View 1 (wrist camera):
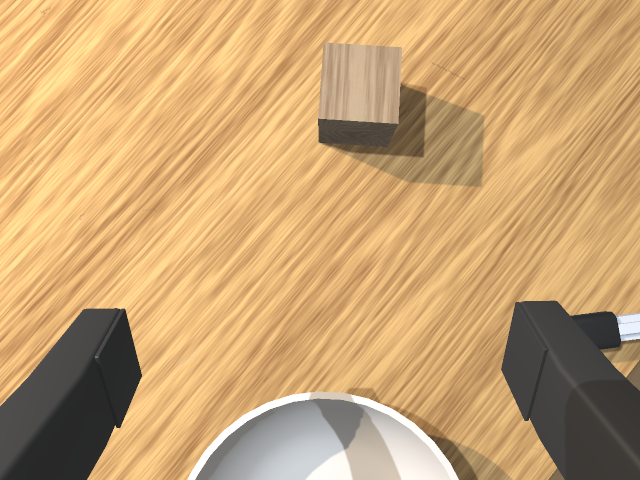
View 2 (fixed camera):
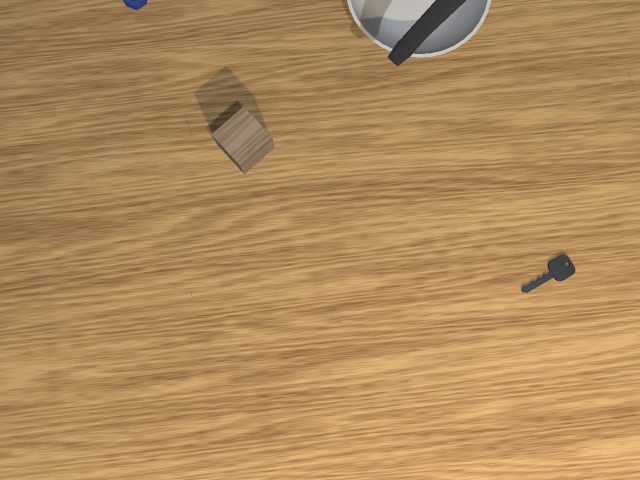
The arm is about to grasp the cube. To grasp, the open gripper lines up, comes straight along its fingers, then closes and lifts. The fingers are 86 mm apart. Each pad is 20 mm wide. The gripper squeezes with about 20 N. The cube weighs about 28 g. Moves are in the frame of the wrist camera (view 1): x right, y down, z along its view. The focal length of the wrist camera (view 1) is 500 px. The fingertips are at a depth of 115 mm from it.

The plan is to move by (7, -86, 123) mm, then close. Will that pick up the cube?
Yes.

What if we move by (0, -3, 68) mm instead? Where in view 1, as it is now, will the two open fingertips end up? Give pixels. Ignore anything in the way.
(203, 297) and (438, 293)

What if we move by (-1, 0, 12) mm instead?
(149, 333) and (486, 327)

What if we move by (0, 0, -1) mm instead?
(133, 343) and (508, 337)

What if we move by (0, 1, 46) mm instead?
(187, 316) and (453, 311)

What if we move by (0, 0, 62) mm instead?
(199, 307) and (442, 302)

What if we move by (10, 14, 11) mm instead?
(188, 388) and (529, 382)

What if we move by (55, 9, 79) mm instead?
(352, 325) and (573, 321)
